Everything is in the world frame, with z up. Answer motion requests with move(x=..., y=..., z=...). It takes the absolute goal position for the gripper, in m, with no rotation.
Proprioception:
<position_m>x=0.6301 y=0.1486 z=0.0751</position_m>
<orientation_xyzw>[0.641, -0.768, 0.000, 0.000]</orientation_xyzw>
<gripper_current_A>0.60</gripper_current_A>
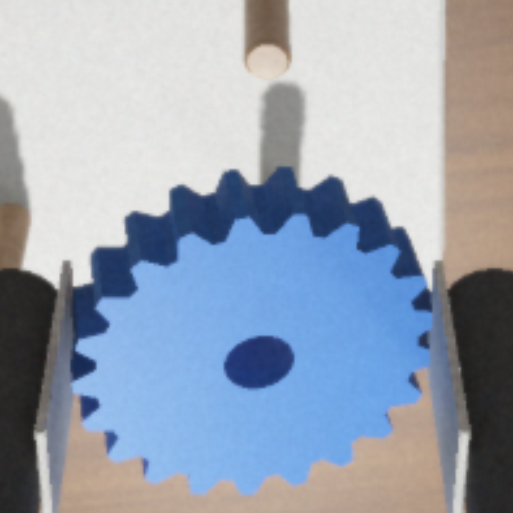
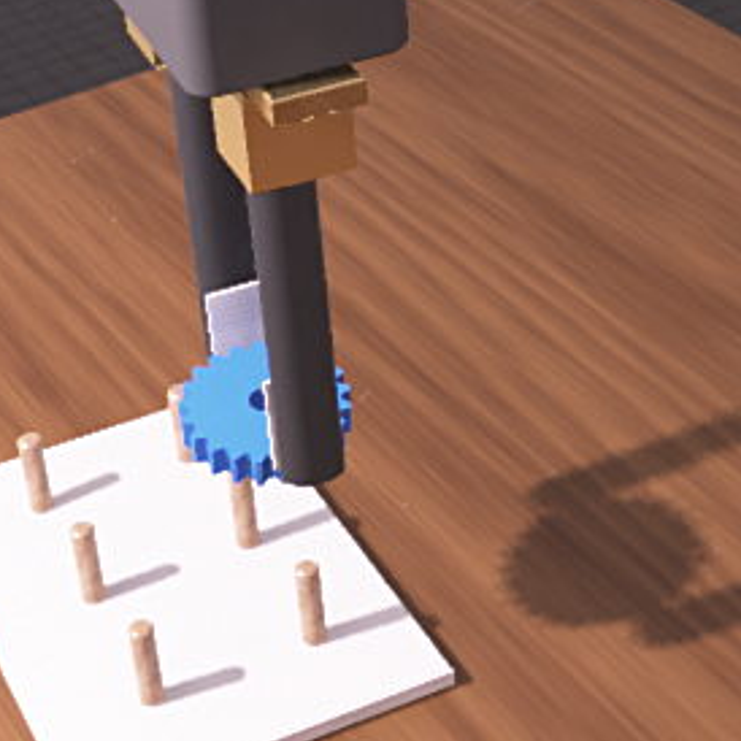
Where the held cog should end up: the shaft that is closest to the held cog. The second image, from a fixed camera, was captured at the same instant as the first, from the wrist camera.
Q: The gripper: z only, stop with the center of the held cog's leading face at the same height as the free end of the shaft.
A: move(x=0.6301, y=0.1486, z=0.0321)

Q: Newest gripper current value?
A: 0.60 A

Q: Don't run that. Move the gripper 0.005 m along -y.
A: move(x=0.6301, y=0.1436, z=0.0751)
